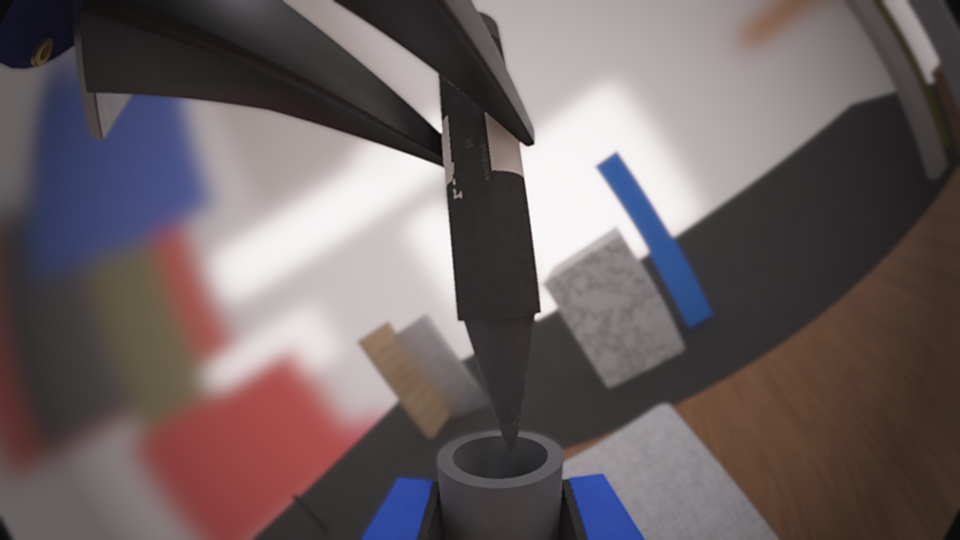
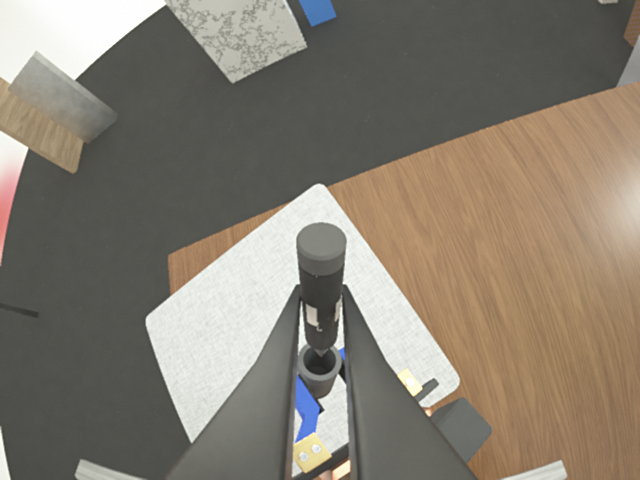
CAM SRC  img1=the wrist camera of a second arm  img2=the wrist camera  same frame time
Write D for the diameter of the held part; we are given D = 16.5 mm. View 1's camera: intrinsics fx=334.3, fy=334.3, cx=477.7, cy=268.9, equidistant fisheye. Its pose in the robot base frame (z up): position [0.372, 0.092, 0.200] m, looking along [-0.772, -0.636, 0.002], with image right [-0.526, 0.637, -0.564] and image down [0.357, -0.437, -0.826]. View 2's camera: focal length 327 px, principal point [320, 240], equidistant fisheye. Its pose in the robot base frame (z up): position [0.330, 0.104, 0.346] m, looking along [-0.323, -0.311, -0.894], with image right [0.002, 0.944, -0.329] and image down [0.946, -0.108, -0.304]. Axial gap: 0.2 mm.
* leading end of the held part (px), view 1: [511, 449]
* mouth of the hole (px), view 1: [500, 454]
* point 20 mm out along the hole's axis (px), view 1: [497, 359]
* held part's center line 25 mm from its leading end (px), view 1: [500, 330]
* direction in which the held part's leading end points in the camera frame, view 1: [0.10, 0.99, -0.11]
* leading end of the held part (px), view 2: [321, 355]
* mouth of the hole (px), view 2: [319, 359]
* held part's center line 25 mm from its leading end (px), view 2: [321, 337]
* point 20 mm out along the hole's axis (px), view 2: [322, 346]
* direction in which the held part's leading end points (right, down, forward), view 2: [0.00, 0.66, 0.75]
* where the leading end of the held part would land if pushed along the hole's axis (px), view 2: [321, 355]
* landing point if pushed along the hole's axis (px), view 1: [511, 450]

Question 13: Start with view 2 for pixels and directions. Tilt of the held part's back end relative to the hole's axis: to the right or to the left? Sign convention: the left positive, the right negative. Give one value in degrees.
4.2

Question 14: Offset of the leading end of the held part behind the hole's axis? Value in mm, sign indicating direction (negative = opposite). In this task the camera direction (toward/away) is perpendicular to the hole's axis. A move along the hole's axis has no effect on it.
2.9

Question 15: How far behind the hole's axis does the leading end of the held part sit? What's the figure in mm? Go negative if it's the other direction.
2.9

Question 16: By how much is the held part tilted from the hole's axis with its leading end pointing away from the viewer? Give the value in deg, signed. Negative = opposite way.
1.0

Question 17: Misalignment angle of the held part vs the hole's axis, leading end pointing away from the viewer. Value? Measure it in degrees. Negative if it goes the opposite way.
1.0

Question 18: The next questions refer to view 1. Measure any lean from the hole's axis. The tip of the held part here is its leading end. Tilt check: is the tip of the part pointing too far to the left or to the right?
right

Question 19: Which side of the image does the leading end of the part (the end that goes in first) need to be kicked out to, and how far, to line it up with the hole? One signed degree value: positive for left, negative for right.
3.6°
